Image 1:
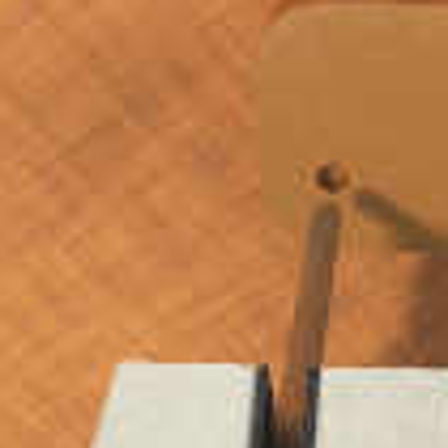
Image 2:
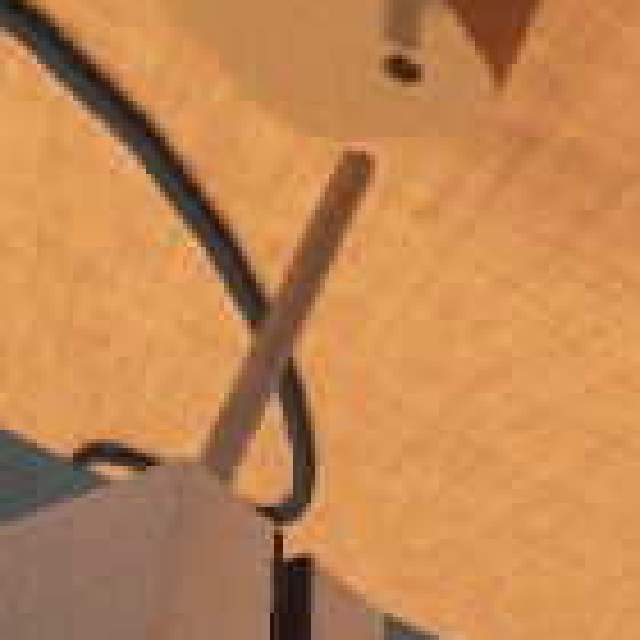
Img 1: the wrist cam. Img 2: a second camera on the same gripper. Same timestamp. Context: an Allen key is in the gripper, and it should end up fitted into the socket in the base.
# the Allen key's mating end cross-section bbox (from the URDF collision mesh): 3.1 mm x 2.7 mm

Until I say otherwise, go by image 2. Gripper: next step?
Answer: It's lined up and straight, so guide it straight in.
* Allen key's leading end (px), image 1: (327, 213)
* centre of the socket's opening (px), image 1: (333, 179)
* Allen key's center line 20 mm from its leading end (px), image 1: (312, 307)
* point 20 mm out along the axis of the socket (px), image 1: (319, 263)
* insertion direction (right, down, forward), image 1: [-0.02, -0.50, 0.87]
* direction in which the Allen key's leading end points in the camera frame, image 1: [-0.02, -0.50, 0.86]
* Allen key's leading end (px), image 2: (360, 159)
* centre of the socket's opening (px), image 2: (402, 70)
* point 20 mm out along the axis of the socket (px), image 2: (307, 274)
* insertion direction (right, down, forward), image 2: [0.37, -0.87, 0.31]
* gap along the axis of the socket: 9.0 mm
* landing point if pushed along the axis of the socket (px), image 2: (401, 70)
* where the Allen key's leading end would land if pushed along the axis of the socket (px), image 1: (333, 179)
